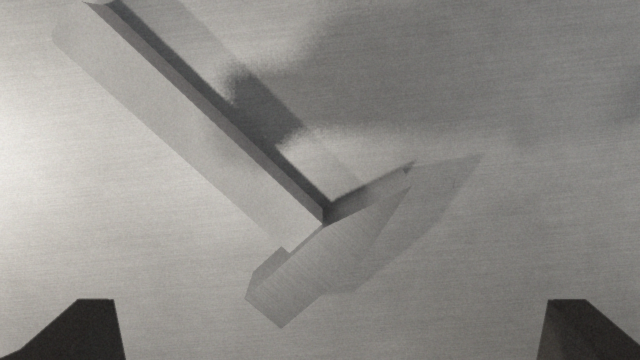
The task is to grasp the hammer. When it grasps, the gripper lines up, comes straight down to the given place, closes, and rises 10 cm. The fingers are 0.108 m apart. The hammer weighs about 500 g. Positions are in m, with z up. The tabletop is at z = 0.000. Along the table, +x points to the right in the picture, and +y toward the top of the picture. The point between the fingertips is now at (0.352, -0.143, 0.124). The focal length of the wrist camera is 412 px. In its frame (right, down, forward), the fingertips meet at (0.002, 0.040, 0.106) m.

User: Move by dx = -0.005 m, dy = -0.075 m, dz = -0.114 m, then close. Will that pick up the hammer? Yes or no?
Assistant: No

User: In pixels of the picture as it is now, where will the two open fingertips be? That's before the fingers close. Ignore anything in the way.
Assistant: (225, 309) and (412, 309)

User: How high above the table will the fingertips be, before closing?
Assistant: 0.010 m
